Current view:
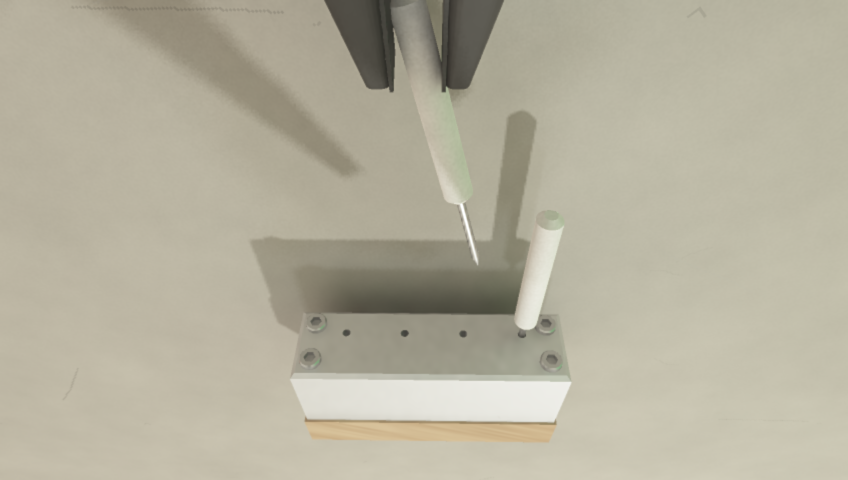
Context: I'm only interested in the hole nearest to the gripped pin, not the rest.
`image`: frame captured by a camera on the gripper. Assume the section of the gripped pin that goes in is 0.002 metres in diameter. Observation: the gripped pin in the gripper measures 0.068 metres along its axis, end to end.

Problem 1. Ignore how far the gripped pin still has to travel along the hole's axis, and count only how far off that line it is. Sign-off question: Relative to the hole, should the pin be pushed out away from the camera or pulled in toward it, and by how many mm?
Out away from the camera, 2.6 mm

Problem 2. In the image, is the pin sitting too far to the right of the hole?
Yes

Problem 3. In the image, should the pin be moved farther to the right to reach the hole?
No

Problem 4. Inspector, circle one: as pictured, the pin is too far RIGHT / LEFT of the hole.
Right

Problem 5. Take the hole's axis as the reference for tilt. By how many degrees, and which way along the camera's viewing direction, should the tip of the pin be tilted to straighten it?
5° away from the camera

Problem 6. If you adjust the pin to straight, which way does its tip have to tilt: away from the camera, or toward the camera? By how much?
Away from the camera, 5 degrees

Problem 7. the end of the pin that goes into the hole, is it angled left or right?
right

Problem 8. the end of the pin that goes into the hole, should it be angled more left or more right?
left
